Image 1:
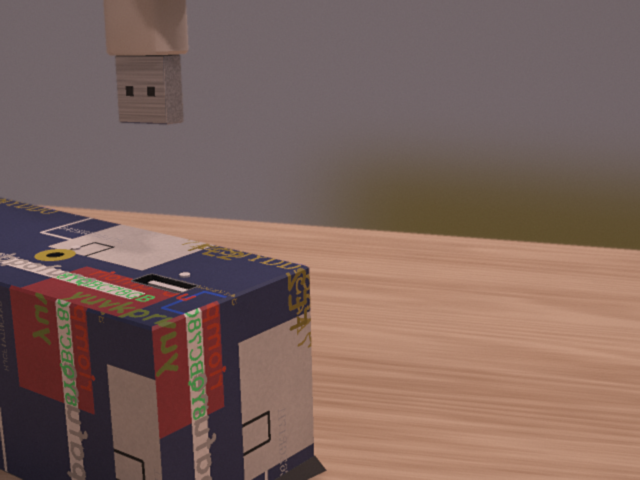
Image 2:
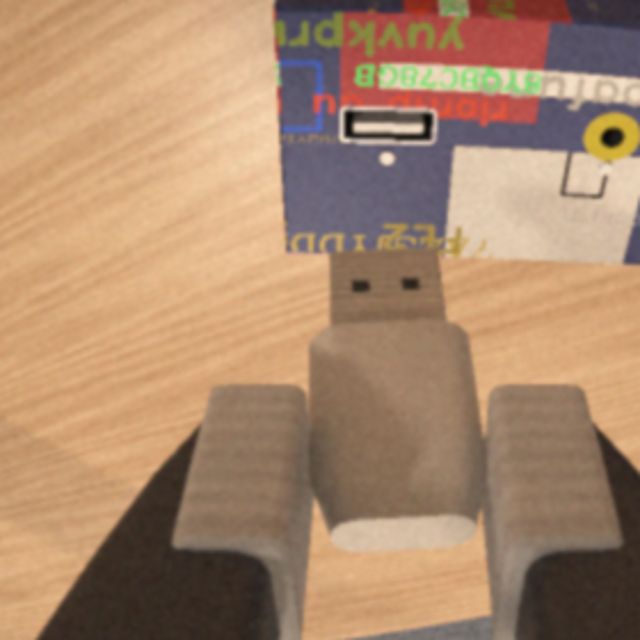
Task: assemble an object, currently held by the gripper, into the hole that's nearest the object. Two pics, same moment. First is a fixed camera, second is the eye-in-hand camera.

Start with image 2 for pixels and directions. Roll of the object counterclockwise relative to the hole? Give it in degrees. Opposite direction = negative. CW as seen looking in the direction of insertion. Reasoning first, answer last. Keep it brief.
Across its leading end, its midline runs from (329, 264) to (436, 259)
Matched to the hole, that would run from (329, 263) to (436, 261)
So it's rolled about 2° counterclockwise
Final answer: 2
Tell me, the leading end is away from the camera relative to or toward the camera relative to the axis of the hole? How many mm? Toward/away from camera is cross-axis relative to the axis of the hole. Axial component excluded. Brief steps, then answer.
Image 2: leading end at (383, 262), hole at (388, 125)
Image 1: leading end at (151, 122), hole at (164, 283)
Let g be the gap along the axis, d the offset away from image 2's camera, and s the offset to the right in image 2
s ≈ -0.3 mm
In image 2 it looks 15.2 mm out along the axis: 0.53 g + 0.85 d = 15.2
In image 1 it looks 28.8 mm out along the axis: 0.95 g + 0.22 d + 0.23 s = 28.8
Solving: g = 30.7 mm, d = -1.2 mm
Final answer: toward, 1.2 mm
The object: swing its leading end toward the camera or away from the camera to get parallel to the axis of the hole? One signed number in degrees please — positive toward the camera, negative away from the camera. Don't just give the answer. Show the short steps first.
Leading end at (383, 262)
30 mm back along its center line: (400, 496)
If it were straight, that would be at (379, 483)
The difference has a component of 13.5 px away from the camera
At about 6.31 px/mm, that's 13.5 / 6.31 = 2.1 mm
Its tail end leans asin(2.1 / 30) = 4° that way, so its leading end points toward the camera
Final answer: -4
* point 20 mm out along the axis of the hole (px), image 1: (157, 179)
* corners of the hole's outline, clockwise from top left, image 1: (131, 280), (151, 274), (198, 286), (178, 293)
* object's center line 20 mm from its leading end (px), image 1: (144, 8)
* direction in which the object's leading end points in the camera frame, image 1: [0.03, 0.98, 0.19]
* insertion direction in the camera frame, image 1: [0.02, 0.96, 0.28]
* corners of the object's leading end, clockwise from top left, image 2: (328, 250), (437, 245), (435, 273), (330, 278)
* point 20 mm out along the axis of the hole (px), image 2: (386, 212)
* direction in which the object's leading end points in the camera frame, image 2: [-0.06, -0.80, 0.60]
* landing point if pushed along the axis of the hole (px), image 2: (385, 118)
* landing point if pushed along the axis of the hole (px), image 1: (161, 285)
